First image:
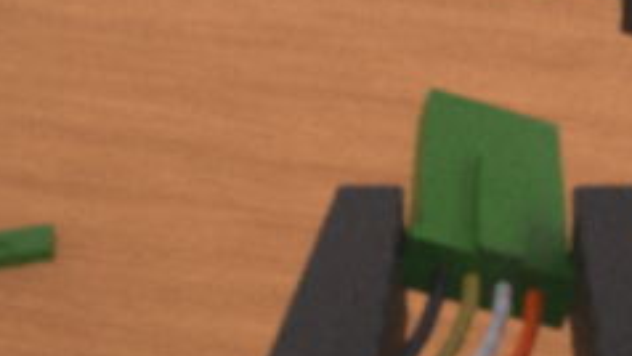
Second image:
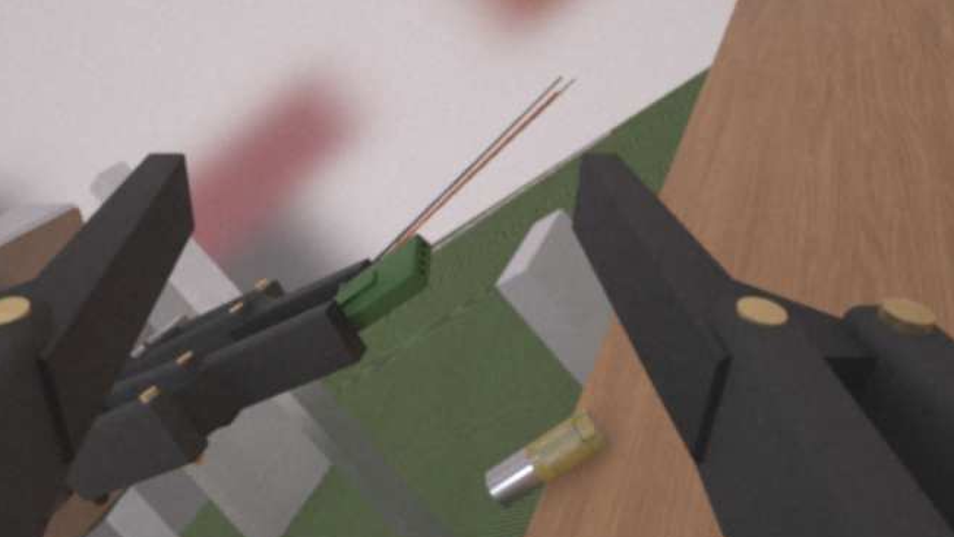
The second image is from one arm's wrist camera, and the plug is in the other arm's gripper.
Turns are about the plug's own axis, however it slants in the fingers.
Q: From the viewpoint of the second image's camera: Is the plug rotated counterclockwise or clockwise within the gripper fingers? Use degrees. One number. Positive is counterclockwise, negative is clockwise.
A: 19

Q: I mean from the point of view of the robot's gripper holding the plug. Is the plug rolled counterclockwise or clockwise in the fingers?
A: clockwise

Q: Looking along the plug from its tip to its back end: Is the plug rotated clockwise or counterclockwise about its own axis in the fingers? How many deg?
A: 19° counterclockwise
